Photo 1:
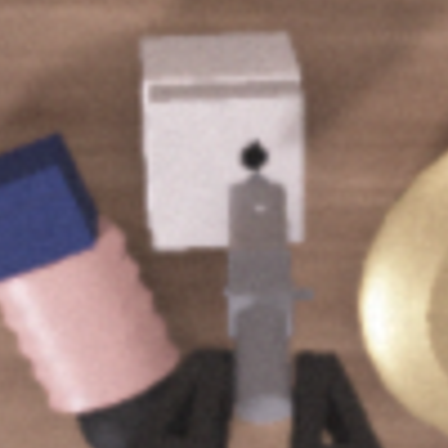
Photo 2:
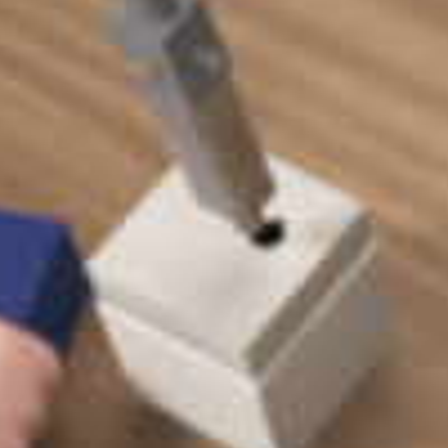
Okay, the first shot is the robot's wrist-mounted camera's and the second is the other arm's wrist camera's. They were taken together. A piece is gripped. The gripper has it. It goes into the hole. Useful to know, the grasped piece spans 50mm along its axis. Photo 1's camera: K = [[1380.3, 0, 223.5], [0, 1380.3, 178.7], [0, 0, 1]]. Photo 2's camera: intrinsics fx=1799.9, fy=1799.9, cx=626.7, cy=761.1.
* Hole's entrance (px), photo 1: (253, 157)
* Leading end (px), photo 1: (256, 184)
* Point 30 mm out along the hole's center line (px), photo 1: (274, 257)
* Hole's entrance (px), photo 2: (267, 234)
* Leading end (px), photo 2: (249, 221)
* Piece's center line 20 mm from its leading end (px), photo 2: (192, 97)
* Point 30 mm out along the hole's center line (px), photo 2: (214, 40)
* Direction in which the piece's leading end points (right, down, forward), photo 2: [0.10, 0.37, 0.92]
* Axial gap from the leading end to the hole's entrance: 5 mm
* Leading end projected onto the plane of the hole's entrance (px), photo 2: (256, 247)
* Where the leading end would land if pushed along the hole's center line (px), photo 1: (253, 170)
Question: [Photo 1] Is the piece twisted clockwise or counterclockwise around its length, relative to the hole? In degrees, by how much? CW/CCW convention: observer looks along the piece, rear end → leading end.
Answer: Hard to tell from this view: somewhere between 27 degrees clockwise and 5 degrees counterclockwise. A closer look or another angle would help.
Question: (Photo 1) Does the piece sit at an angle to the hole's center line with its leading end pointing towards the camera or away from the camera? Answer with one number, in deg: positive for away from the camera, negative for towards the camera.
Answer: -3
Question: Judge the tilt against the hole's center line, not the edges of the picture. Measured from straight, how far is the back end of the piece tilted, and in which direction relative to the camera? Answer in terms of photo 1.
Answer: 3°, away from the camera
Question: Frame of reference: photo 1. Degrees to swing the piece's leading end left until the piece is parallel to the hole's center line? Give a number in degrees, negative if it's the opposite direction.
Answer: 5
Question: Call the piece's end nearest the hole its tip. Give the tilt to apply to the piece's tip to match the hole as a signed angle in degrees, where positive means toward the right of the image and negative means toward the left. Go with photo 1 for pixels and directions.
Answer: -5°
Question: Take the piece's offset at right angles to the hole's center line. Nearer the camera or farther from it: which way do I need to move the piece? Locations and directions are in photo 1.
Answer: Nearer the camera.
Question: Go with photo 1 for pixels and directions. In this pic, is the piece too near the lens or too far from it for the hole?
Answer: Too far
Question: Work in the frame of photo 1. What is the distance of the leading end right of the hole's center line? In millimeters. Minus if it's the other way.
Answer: 0
